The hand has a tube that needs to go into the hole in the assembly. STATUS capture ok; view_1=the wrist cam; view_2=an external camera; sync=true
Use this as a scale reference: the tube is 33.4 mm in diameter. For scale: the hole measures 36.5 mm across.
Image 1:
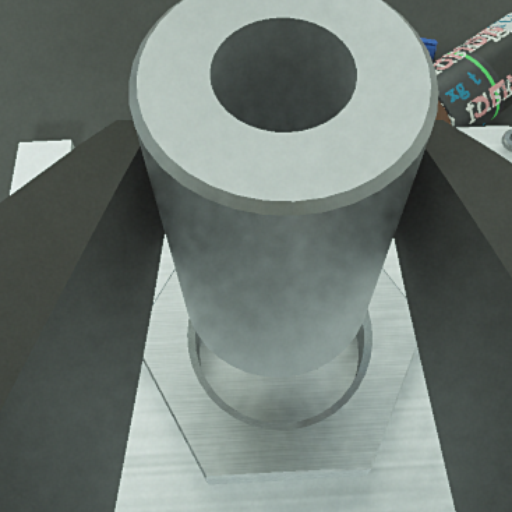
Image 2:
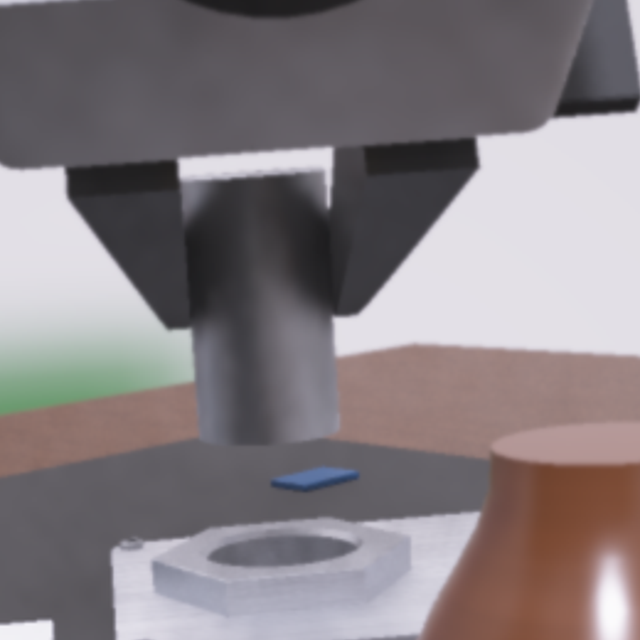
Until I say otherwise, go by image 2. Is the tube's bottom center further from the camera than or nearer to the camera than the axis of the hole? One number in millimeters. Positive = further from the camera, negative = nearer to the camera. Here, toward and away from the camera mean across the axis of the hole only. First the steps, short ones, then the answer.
Image 2: bottom at x=269, y=432, hole at x=281, y=546
Image 1: bottom at x=276, y=281, hole at x=279, y=330
Let g be the gap along the axis, d the offset away from image 2's camera, and s the offset to the right in image 2
s ≈ -1.0 mm
In image 2 it looks 27.1 mm out along the axis: 0.97 g + 0.23 d = 27.1
In image 1 it looks 8.3 mm out along the axis: 0.3 g + 0.95 d + 0.01 s = 8.3
Solving: g = 28.0 mm, d = -0.1 mm
So: -0.1
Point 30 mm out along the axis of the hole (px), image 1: x=282, y=276
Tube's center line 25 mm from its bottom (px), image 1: x=278, y=218
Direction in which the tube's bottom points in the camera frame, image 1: [0.00, 0.58, 0.82]
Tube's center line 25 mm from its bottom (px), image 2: x=262, y=326
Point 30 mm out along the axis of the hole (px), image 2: x=273, y=423
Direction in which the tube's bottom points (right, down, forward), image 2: [0.07, 0.96, 0.28]
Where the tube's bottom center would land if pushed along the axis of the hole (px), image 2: x=277, y=546
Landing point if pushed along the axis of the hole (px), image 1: x=275, y=330
